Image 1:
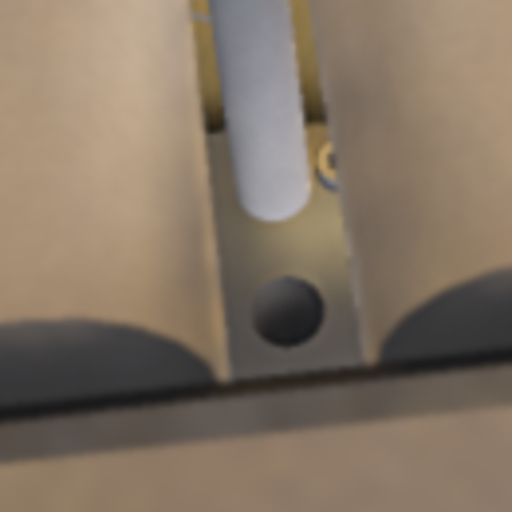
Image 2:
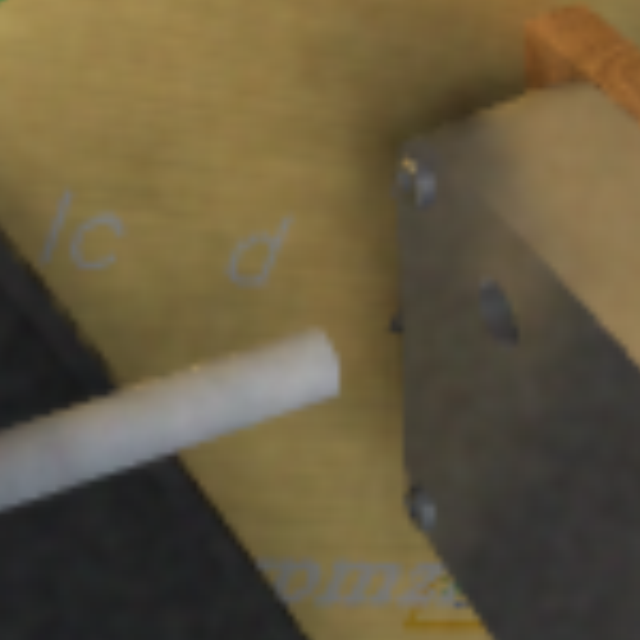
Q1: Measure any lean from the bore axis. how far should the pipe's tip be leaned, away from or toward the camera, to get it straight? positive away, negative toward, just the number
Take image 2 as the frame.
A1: -2°

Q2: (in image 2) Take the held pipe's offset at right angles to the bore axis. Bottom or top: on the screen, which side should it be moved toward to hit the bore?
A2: bottom

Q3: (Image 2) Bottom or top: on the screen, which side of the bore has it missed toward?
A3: top

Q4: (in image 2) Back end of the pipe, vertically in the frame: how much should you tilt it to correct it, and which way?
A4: 2°, down

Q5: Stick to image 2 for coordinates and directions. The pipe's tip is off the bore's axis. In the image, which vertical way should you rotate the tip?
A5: Up

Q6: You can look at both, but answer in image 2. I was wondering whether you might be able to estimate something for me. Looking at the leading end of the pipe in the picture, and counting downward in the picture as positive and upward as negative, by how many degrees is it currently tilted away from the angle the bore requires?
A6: +2°
